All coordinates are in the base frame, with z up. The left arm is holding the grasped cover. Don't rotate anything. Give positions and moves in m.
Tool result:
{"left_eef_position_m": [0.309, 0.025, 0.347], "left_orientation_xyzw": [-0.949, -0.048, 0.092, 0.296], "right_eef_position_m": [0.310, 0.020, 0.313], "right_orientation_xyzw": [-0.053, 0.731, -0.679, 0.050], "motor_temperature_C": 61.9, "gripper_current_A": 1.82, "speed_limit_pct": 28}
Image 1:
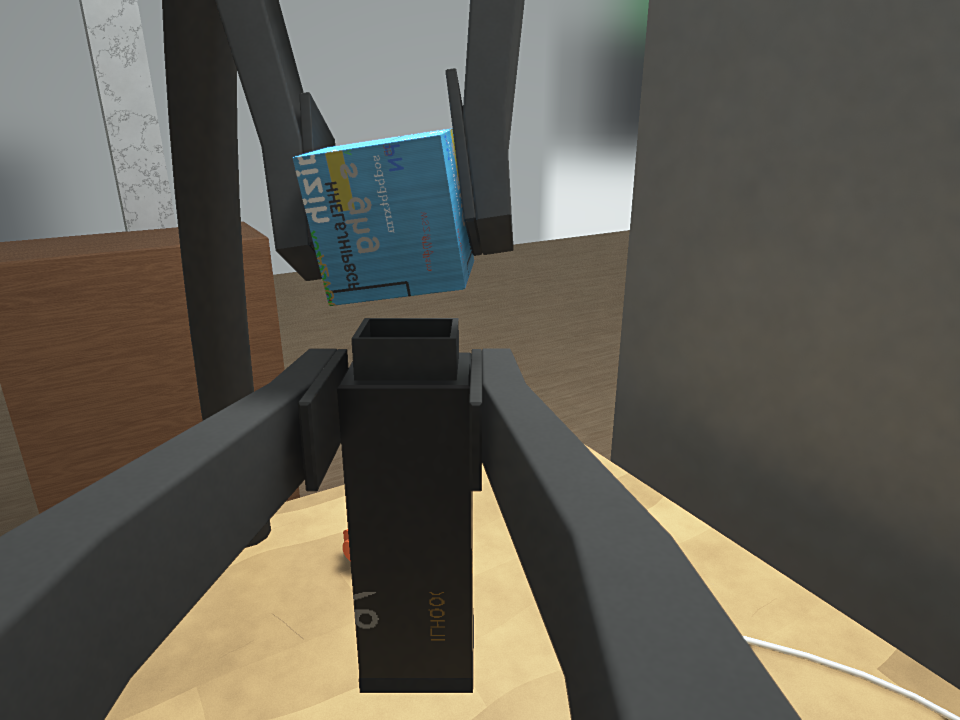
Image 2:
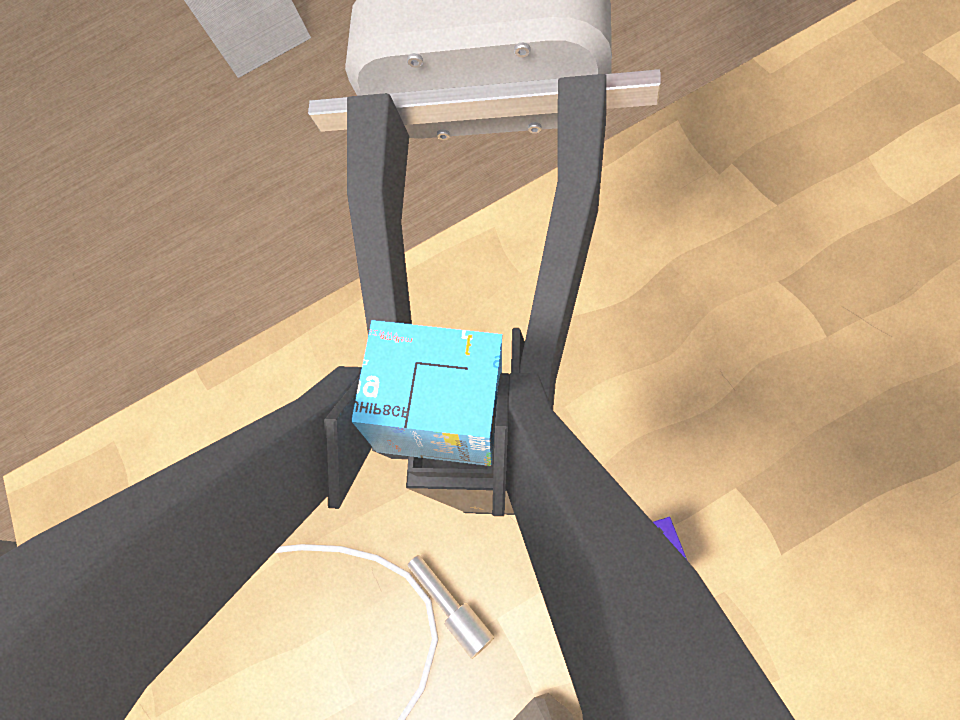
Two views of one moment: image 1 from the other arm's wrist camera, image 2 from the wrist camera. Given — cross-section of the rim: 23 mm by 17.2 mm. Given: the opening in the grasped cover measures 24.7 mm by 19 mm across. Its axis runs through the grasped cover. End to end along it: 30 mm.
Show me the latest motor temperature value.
61.9 C
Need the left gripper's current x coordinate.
0.309
